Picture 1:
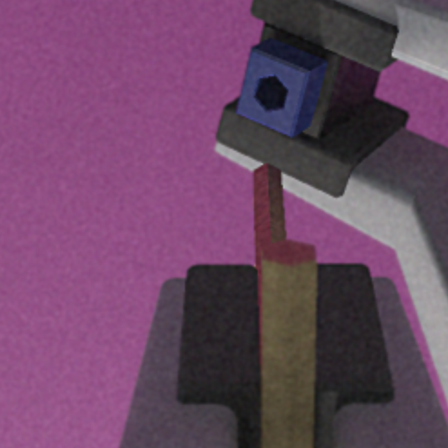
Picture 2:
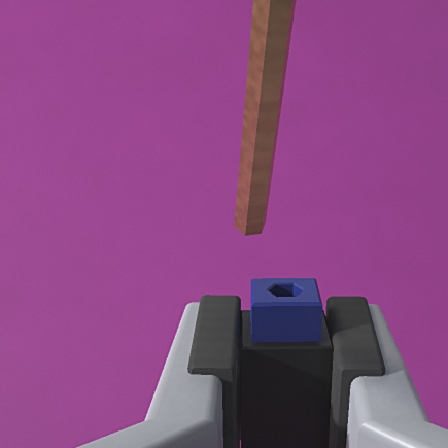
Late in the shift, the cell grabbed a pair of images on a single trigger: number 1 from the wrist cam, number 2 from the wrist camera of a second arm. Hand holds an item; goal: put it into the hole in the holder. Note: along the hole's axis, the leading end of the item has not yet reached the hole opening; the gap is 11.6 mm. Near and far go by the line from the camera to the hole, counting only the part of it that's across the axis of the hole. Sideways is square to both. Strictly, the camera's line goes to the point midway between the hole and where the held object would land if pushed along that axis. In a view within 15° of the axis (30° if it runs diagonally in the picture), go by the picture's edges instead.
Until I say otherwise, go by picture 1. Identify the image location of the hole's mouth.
(270, 93)

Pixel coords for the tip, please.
(267, 176)

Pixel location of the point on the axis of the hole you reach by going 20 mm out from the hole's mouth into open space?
(190, 137)

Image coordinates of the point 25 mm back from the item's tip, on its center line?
(272, 274)

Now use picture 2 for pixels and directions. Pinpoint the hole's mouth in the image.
(285, 289)

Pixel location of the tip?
(249, 225)

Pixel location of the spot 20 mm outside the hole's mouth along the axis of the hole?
(288, 142)

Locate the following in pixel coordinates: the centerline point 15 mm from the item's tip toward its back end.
(260, 127)

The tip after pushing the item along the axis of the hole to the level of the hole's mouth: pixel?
(249, 312)

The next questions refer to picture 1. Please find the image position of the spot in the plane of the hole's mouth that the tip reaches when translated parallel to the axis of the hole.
(309, 148)

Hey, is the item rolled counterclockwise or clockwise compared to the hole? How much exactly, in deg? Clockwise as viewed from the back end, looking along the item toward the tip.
13.7 degrees counterclockwise

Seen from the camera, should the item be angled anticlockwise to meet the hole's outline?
No

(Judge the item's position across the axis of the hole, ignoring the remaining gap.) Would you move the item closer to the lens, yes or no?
No

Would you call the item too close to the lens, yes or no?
Yes

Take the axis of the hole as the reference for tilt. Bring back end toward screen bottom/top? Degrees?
Toward screen top, 18.7°

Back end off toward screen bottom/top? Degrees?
Toward screen bottom, 18.7°

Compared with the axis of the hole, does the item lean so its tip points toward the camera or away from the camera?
away

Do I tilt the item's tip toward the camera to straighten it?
Yes.
